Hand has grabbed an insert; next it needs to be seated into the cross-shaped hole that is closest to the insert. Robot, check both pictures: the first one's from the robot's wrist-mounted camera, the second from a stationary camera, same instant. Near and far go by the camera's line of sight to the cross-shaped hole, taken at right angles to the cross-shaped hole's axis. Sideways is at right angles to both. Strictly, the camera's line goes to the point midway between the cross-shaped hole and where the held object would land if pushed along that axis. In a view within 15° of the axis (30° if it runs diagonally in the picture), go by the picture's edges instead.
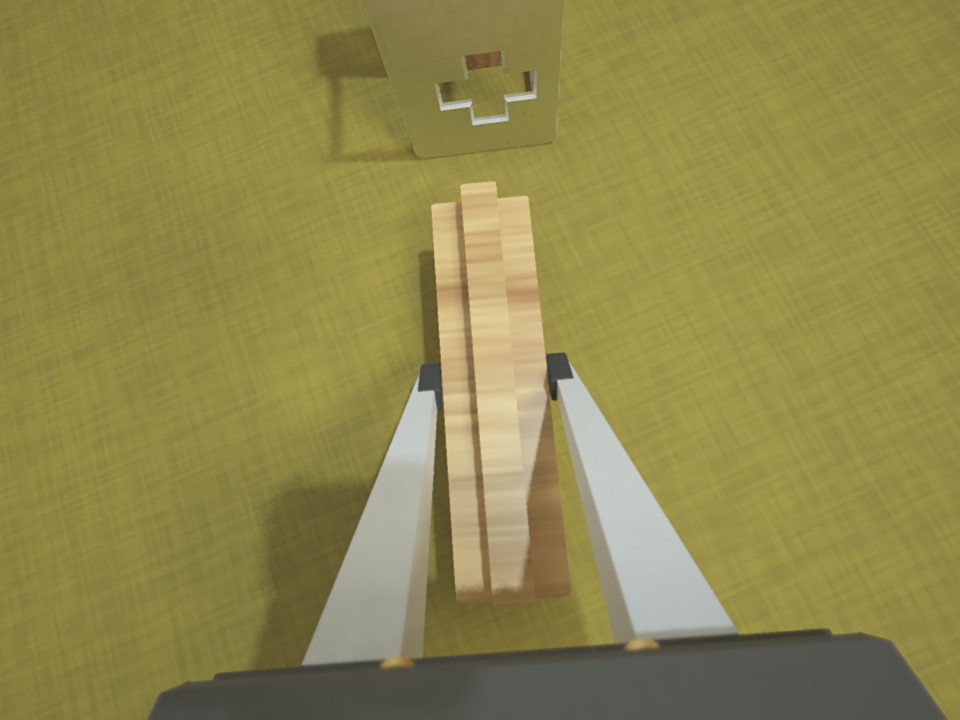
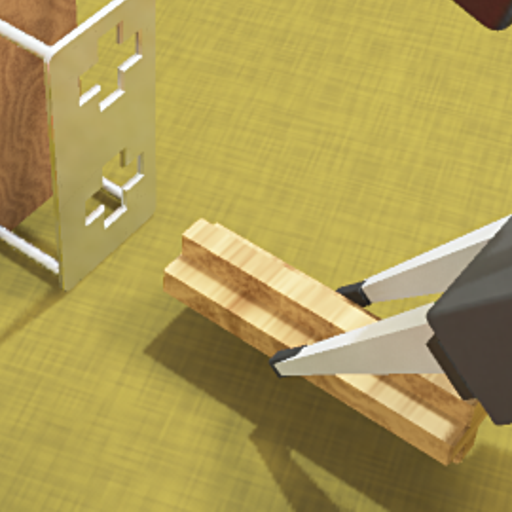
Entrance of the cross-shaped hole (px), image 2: (115, 188)
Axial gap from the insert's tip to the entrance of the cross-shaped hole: 41.3 mm

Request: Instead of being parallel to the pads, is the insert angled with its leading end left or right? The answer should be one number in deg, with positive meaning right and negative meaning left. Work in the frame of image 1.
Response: 0

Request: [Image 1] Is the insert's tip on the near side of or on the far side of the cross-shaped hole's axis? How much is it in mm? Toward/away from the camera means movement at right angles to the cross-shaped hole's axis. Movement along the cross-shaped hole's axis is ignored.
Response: Far side, 4.9 mm

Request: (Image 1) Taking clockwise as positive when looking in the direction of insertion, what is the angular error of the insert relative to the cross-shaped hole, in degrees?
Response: 3°

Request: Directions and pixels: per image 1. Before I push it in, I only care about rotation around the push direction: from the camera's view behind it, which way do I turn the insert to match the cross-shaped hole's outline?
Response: Counterclockwise
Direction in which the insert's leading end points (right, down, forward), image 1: [-0.08, -0.97, 0.24]
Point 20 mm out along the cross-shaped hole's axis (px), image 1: (491, 141)
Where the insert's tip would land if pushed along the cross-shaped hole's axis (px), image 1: (471, 102)
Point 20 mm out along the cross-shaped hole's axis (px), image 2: (154, 211)
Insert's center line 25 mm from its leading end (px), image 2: (241, 287)
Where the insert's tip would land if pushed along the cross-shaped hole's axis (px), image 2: (105, 205)
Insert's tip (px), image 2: (188, 255)
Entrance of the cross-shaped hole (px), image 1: (486, 91)
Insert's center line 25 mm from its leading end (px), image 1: (485, 274)
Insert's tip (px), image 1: (480, 206)

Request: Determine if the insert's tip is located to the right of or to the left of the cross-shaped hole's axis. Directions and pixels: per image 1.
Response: Left

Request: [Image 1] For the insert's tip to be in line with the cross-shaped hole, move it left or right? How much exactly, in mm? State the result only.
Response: Right, 5.9 mm

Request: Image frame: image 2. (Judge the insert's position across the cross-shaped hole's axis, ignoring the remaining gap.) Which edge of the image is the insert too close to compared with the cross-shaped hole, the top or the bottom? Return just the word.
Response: bottom
